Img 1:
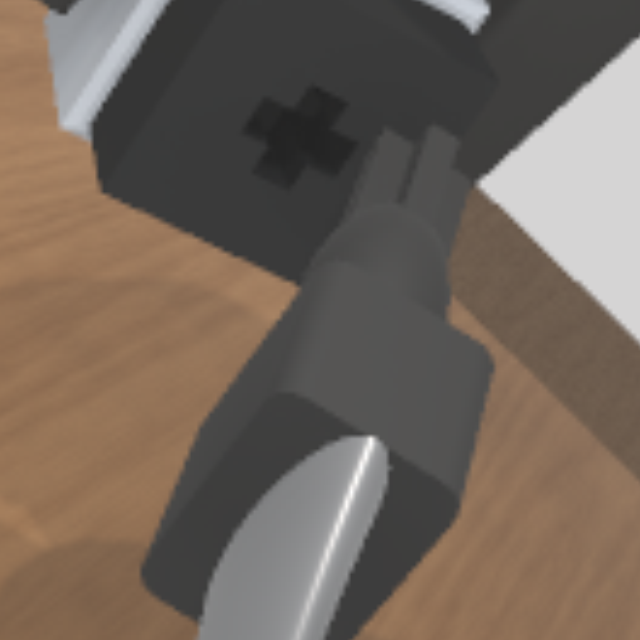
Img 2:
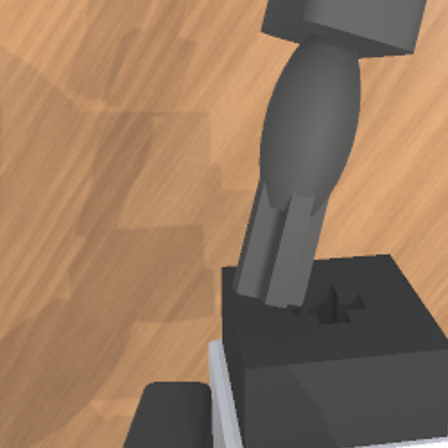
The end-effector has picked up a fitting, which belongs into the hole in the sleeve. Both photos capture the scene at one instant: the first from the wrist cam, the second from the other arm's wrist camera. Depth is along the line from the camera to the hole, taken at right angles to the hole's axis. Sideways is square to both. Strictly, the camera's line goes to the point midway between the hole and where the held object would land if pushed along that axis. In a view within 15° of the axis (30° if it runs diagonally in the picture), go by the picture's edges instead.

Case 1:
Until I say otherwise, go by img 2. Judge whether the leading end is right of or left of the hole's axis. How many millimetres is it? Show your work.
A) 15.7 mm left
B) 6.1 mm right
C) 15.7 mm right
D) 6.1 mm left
Leading end at (266, 297), hole at (326, 303)
Gap along the axis ≈ 3.3 mm
Pushed straight in, it lands at (266, 327)
Its miss has a component of 59.7 px left
Scale that way ≈ 9.76 px/mm
Offset = 59.7 / 9.76 = 6.1 mm
So: D
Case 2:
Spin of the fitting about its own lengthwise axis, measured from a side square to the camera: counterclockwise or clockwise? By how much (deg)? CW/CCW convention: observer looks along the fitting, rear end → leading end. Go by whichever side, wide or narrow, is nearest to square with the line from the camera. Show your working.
Across its leading end, its midline runs from (233, 290) to (298, 303)
Square to the camera, that would run from (233, 288) to (300, 306)
So it's rolled about 18° counterclockwise
So: Counterclockwise, 18°
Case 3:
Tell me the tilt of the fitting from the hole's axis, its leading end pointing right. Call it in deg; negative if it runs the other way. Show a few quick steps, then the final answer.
Leading end at (266, 297)
20 mm back along its center line: (316, 101)
If it were straight, that would be at (266, 102)
The difference has a component of 49.0 px right
At about 10.44 px/mm, that's 49.0 / 10.44 = 4.7 mm
Its rear end leans asin(4.7 / 20) = 14° that way, so its leading end points left
So: -14
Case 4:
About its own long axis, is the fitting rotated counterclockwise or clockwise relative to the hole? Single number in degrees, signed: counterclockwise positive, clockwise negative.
3
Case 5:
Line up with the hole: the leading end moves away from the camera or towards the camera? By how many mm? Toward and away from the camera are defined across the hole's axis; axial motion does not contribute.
Away, 4.8 mm
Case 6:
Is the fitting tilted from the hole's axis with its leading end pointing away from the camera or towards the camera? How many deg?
Towards, 19°
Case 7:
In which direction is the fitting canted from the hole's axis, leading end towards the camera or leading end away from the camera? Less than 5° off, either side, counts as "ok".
Towards
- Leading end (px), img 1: (420, 163)
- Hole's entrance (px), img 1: (299, 138)
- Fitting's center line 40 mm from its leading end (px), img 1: (285, 566)
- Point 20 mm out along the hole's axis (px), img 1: (356, 294)
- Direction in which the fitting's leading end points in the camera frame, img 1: [0.31, -0.42, 0.85]
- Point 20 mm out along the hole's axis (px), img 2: (330, 122)
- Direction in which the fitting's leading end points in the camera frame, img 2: [-0.25, 0.97, -0.04]
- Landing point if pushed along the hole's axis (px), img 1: (410, 140)
